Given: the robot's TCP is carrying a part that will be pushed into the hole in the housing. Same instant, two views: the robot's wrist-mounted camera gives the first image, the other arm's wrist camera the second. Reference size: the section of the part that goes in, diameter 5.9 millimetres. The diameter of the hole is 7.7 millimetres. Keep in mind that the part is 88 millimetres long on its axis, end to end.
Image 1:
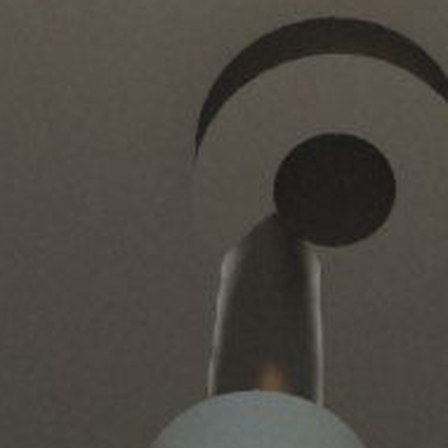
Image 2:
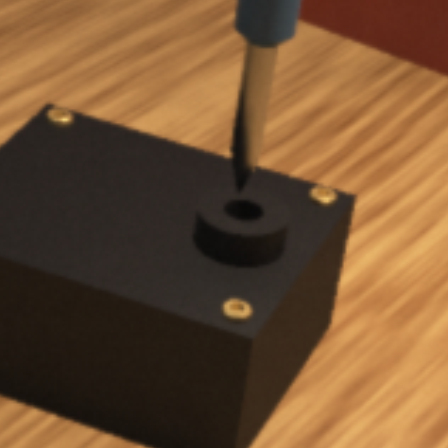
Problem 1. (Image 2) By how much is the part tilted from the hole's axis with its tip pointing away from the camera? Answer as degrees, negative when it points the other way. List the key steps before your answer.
If it were straight, the part would be seen about 60° from end-on
It's seen about 61° from end-on
Its tail end leans 61 - 60 = 1° away from the camera, so its tip points toward the camera
Answer: -1
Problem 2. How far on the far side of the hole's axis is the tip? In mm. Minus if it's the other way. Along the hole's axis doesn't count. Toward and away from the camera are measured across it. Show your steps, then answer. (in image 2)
Image 2: tip at [239, 192], hole at [243, 210]
Image 1: tip at [274, 219], hole at [334, 190]
Let g be the gap along the axis, d the offset away from image 2's camera, and s the offset to the right in image 2
s ≈ -1.4 mm
In image 2 it looks 3.2 mm out along the axis: 0.86 g + 0.51 d = 3.2
In image 1 it looks -3.9 mm across the axis (right is positive): -0.99 d + 0.12 s = -3.9
Solving: g = 1.5 mm, d = 3.8 mm
Answer: 3.8
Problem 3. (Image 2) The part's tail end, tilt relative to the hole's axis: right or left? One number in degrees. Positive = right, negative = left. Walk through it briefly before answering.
Tip at [239, 192]
30 mm back along its center line: [261, 46]
If it were straight, that would be at [260, 48]
The difference has a component of 1.2 px right
At about 5.56 px/mm, that's 1.2 / 5.56 = 0.2 mm
Its tail end leans asin(0.2 / 30) = 0° that way
Answer: 0
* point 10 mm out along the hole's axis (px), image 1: [339, 257]
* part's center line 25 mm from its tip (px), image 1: [263, 411]
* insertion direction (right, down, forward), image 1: [0.01, -0.47, 0.88]
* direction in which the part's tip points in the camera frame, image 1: [0.04, -0.47, 0.88]
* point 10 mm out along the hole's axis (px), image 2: [250, 164]
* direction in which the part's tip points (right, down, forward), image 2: [-0.09, 0.77, 0.64]
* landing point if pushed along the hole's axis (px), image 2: [238, 199]
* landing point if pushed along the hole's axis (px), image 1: [274, 209]
